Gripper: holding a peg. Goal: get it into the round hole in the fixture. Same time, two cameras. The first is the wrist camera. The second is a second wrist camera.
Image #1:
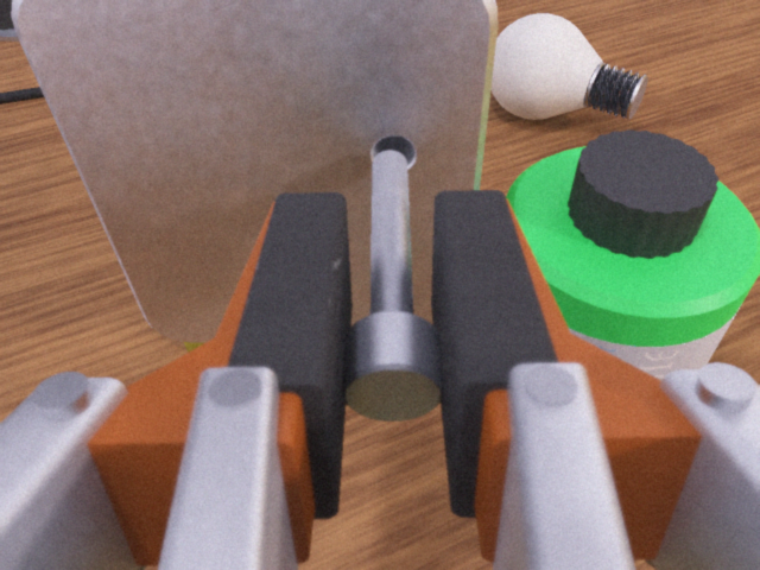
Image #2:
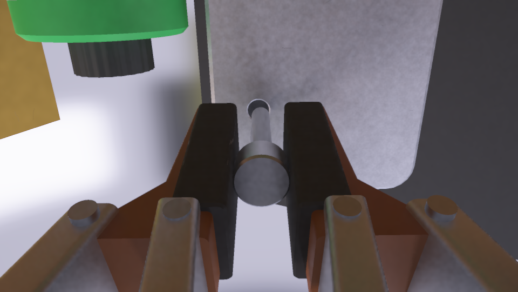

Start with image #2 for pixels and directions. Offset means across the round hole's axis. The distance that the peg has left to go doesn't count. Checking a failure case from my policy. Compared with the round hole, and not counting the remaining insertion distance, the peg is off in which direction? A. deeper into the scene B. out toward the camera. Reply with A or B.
A
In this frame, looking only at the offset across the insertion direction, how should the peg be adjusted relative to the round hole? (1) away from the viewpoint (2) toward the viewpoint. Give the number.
2
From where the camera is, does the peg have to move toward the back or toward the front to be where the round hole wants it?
front
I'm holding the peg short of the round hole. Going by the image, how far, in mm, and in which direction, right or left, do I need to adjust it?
0.7 mm, left
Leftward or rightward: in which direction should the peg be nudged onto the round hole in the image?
Leftward
